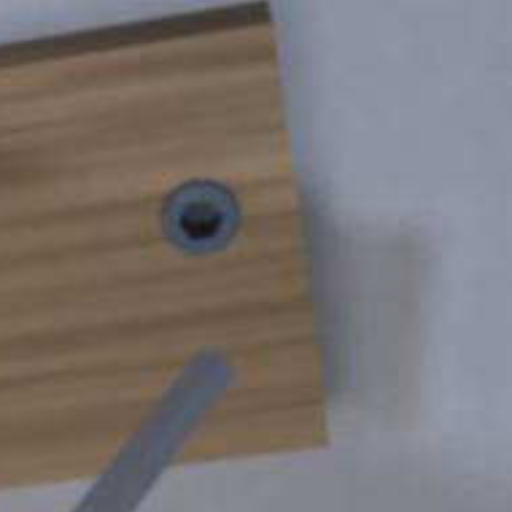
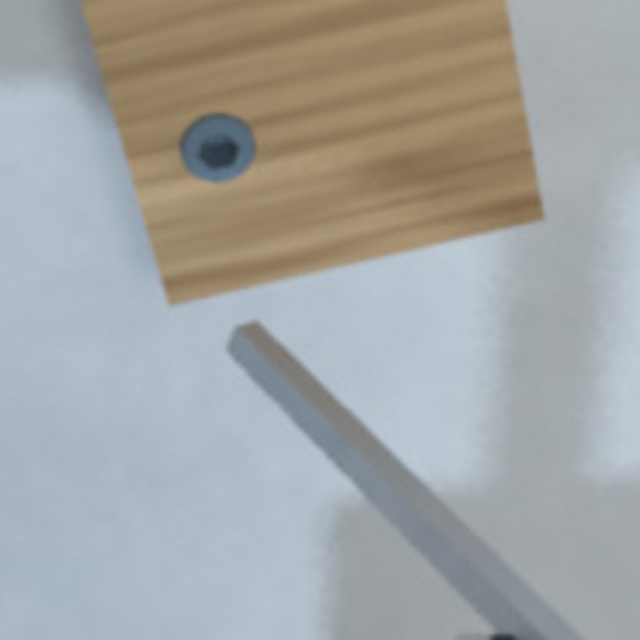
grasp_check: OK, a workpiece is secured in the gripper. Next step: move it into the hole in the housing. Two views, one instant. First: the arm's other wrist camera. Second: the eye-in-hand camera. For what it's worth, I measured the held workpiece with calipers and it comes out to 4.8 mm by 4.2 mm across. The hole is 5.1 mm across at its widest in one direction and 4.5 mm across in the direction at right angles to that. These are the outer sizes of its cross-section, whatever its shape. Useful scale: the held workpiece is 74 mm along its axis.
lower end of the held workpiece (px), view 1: x=212, y=369
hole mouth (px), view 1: x=200, y=220
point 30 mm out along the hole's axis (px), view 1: x=209, y=330
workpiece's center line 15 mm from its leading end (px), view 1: x=153, y=445
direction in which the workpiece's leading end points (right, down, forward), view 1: [0.45, -0.46, 0.76]
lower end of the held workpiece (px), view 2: x=245, y=340
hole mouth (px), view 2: x=218, y=152
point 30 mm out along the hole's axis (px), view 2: x=240, y=300
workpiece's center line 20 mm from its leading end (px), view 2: x=345, y=440
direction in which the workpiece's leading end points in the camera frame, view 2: [-0.44, -0.31, 0.84]
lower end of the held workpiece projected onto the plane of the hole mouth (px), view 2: x=217, y=147
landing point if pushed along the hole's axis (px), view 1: x=200, y=226
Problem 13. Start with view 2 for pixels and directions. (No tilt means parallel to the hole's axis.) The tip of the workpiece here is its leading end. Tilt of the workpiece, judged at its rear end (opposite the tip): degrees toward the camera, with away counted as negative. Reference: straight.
3°
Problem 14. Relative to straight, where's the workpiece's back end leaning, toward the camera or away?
It's leaning toward the camera.
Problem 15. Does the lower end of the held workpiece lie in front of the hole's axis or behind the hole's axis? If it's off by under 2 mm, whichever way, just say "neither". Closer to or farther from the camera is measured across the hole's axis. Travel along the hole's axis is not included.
neither
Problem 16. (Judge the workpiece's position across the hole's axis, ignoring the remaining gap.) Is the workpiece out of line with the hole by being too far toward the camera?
Yes
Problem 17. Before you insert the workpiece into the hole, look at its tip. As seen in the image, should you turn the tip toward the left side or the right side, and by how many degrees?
The right side, 22 degrees
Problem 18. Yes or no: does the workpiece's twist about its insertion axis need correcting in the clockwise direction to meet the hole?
No
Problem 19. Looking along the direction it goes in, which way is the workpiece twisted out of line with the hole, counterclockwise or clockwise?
It's twisted 11° clockwise out of line.
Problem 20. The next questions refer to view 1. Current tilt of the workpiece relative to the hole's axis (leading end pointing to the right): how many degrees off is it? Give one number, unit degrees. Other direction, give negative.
22
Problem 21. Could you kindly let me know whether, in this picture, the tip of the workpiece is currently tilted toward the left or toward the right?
The tip is tilted toward the right.
